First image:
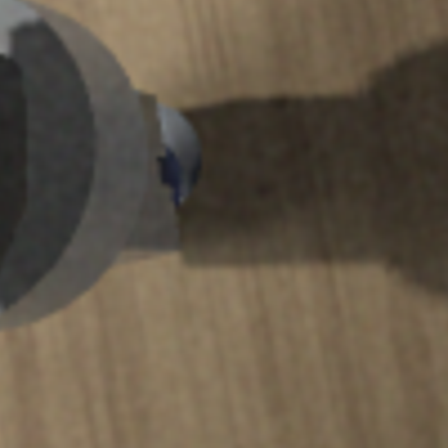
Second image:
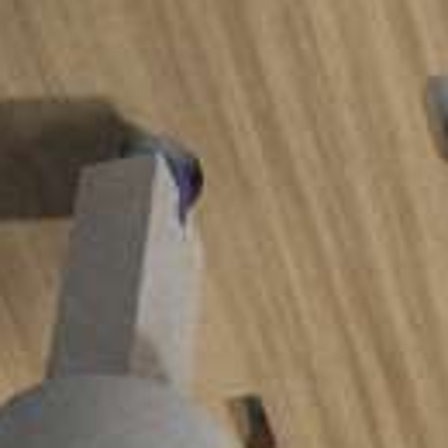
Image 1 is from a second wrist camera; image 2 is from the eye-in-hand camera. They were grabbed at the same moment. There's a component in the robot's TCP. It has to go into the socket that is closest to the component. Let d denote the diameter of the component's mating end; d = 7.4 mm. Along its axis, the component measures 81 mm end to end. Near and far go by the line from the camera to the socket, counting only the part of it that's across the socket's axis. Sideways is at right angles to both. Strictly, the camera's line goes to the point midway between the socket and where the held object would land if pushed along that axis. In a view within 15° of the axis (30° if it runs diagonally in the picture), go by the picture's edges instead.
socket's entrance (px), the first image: x=145, y=159
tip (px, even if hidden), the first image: x=138, y=184
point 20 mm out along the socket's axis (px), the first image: x=104, y=183
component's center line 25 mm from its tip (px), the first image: x=46, y=171
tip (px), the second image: x=148, y=175
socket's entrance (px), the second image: x=156, y=175
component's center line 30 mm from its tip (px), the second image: x=117, y=401
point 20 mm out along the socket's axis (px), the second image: x=108, y=293
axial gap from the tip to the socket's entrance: 2.9 mm
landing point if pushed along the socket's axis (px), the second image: x=155, y=159
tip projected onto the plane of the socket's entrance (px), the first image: x=143, y=181
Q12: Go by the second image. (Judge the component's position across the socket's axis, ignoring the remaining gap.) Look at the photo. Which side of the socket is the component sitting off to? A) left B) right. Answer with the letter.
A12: A
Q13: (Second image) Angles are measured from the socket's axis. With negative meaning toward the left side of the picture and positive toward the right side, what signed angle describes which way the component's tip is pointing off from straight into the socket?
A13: -8°
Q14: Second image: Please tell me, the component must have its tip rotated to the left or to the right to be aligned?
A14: To the right.
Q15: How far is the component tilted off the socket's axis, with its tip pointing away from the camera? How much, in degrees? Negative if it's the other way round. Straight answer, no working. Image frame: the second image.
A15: -4
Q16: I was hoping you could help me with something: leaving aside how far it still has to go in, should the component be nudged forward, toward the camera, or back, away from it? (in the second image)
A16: back
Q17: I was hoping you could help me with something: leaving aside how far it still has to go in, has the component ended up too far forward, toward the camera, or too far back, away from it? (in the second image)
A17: forward
